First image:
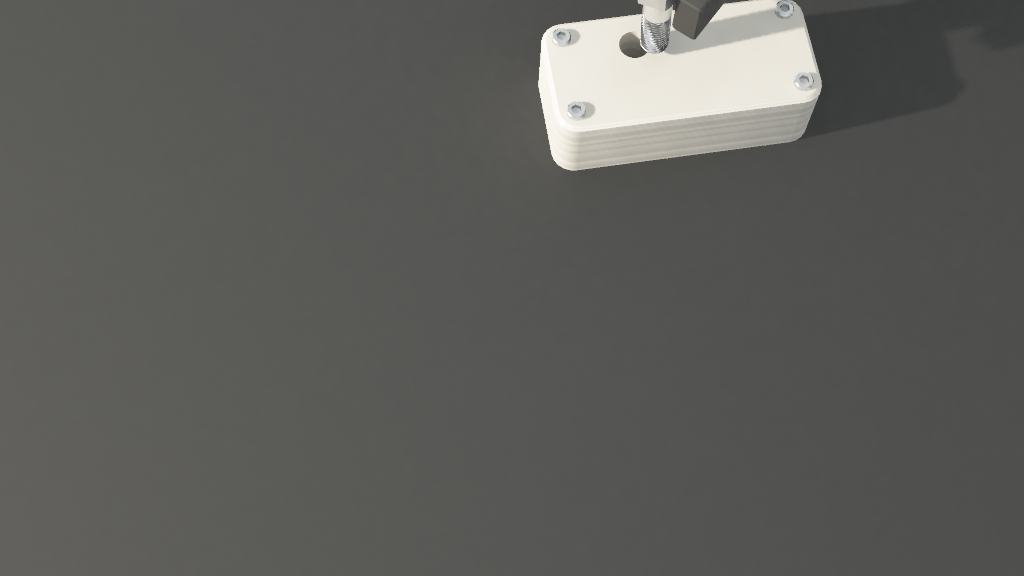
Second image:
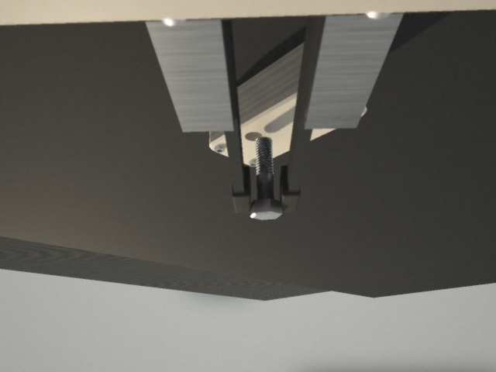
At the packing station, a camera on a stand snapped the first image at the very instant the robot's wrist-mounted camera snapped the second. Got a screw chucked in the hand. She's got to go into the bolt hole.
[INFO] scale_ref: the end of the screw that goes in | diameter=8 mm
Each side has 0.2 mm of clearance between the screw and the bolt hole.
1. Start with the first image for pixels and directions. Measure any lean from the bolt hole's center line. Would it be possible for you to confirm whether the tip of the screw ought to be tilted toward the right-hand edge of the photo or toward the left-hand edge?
It ought to be tilted toward the left-hand edge.
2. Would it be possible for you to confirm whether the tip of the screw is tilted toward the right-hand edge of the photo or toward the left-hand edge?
It is tilted toward the right-hand edge.
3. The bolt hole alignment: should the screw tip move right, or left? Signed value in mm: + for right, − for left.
-5.3
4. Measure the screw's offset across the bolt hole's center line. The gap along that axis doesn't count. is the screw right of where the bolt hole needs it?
yes
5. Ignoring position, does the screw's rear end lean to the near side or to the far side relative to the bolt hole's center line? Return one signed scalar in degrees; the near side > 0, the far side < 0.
6
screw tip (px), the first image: (654, 41)
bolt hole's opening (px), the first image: (634, 44)
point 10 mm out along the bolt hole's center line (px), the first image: (637, 24)
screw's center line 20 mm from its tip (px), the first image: (657, 6)
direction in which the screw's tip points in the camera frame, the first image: [0.04, 0.31, 0.95]
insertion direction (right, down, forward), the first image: [-0.02, 0.40, 0.92]
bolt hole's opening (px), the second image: (253, 136)
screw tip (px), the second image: (263, 139)
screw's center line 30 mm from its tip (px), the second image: (265, 201)
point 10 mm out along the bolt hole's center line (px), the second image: (254, 155)
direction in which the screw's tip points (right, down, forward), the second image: [-0.01, -0.95, 0.30]
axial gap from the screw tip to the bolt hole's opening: 3.1 mm
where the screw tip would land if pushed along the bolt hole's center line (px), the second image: (263, 133)
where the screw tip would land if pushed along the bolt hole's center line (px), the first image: (653, 47)
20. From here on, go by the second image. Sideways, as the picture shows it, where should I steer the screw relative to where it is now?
Further left
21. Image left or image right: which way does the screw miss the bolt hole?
Image right
